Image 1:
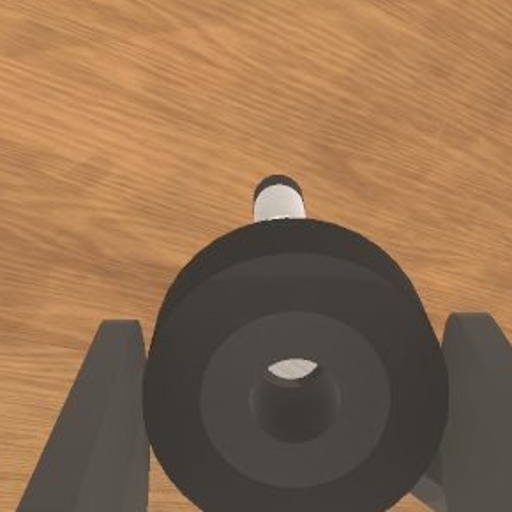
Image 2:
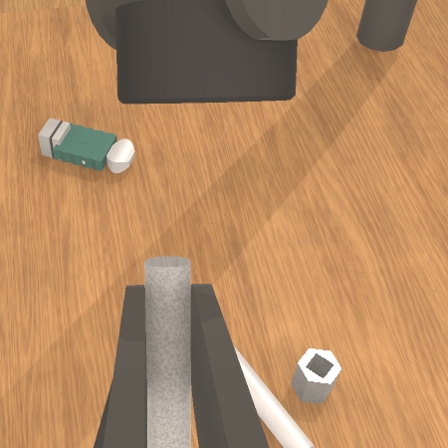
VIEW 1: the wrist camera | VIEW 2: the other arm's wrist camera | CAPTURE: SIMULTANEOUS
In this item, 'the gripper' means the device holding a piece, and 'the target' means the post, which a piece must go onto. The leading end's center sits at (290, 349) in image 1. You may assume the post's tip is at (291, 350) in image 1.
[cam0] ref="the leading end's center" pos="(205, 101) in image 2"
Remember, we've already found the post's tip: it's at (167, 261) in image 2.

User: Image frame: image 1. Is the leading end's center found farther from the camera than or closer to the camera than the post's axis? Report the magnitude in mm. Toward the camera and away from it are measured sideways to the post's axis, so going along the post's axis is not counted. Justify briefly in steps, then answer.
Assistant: Image 1: leading end at (290, 349), post at (291, 350)
Image 2: leading end at (205, 101), post at (167, 261)
Let g be the gap along the axis, d the offset away from image 1's camera, and s the offset to the right in image 1
s ≈ -0.1 mm
In image 1 it looks -0.1 mm out along the axis: 0.34 g + 0.94 d = -0.1
In image 2 it looks 28.4 mm out along the axis: 0.97 g - 0.16 d - 0.17 s = 28.4
Solving: g = 27.6 mm, d = -10.1 mm
Answer: 10.1 mm closer

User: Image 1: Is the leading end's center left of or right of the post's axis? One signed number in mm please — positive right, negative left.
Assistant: -0.1
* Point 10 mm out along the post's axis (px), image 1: (293, 376)
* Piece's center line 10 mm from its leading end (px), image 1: (293, 381)
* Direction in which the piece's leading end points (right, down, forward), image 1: [0.02, -0.31, 0.95]
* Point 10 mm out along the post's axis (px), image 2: (166, 206)
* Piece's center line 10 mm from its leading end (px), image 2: (205, 42)
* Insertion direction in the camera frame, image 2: [0.02, 0.96, 0.27]
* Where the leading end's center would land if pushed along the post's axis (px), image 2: (205, 252)
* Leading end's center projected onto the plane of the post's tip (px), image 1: (284, 281)

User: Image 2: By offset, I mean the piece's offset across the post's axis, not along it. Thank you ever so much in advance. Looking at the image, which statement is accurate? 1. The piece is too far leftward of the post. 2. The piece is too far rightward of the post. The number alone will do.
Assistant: 2

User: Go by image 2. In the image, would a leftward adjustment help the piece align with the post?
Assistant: Yes

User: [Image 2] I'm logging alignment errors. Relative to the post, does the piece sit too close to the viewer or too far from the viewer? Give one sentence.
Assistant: It sits too far from the viewer.

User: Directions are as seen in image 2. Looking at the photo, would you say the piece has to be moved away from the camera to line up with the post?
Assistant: No

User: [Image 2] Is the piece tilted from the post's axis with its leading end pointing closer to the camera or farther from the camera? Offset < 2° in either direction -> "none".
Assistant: none
